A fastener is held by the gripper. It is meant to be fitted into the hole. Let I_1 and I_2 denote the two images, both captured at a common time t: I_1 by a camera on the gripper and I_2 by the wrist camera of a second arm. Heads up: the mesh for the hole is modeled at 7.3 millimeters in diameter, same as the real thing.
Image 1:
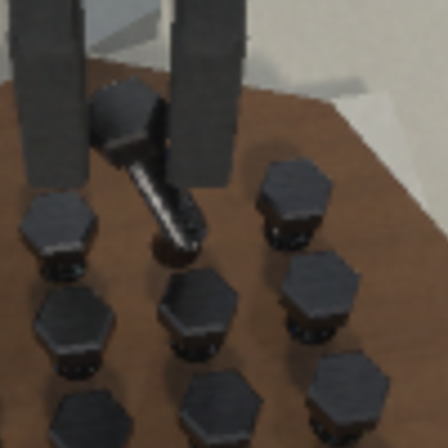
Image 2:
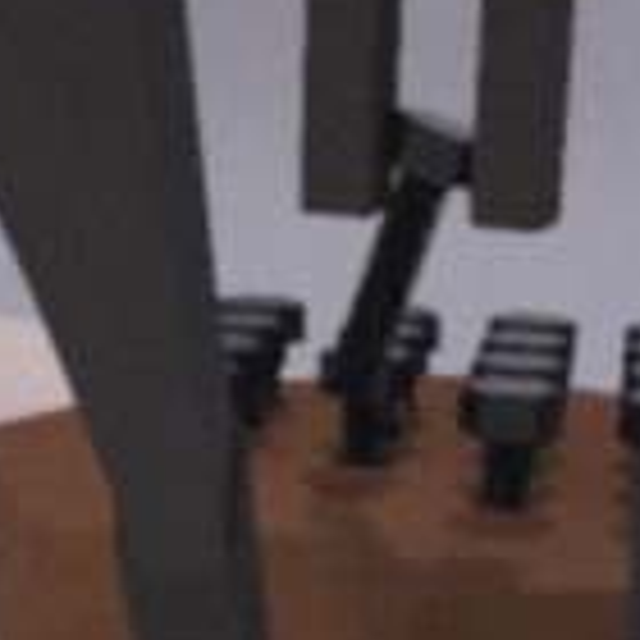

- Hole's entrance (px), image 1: (175, 246)
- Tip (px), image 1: (188, 232)
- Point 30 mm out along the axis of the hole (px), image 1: (182, 123)
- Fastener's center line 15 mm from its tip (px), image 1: (154, 172)
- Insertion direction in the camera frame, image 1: [0.00, 0.52, 0.86]
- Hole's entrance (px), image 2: (347, 491)
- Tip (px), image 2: (347, 393)
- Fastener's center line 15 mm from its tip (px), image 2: (396, 256)
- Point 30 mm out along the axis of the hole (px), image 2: (358, 190)
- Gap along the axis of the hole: 9.4 mm
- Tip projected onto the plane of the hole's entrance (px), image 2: (344, 483)
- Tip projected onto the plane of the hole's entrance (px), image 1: (185, 266)

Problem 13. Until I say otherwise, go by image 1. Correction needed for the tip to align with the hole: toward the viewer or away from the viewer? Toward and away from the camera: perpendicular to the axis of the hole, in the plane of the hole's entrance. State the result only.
Away

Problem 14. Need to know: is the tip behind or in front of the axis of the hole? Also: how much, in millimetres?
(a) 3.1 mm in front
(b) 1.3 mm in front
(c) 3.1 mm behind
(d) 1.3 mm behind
a

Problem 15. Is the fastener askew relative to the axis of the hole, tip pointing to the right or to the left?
Right

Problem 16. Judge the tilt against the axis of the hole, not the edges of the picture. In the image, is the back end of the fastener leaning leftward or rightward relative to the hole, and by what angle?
Leftward, 18°

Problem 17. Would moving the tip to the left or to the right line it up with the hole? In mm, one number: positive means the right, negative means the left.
-1.5

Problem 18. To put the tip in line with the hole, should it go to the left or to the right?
Left
